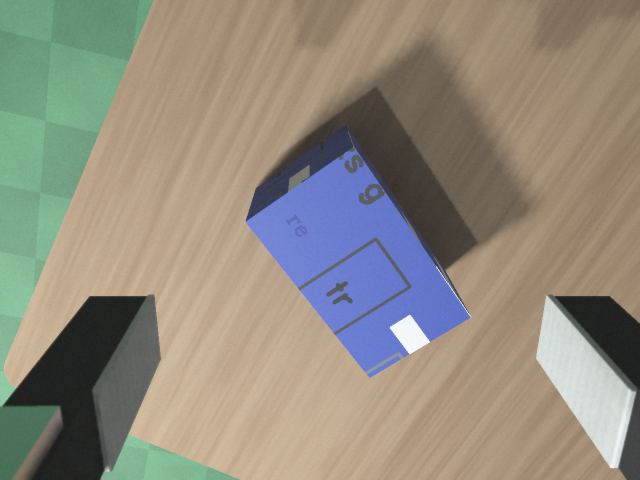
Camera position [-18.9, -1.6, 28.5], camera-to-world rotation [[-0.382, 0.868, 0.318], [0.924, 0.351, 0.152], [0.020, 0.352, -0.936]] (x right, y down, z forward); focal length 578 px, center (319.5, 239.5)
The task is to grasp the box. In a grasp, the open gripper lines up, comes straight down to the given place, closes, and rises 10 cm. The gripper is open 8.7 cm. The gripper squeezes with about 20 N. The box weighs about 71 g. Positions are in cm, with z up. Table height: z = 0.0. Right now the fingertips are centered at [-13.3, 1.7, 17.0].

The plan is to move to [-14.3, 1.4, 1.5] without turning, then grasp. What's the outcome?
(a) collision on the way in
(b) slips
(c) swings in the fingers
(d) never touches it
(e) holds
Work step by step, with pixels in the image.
Open fingertips: [238, 144] and [423, 145]
Their height above the table: 1.5 cm
Way in: clear.
The fingers overlap it by 3.9 cm from their tips.
They meet a corner or a slope.
That's too steep for friction to hold.
Answer: b
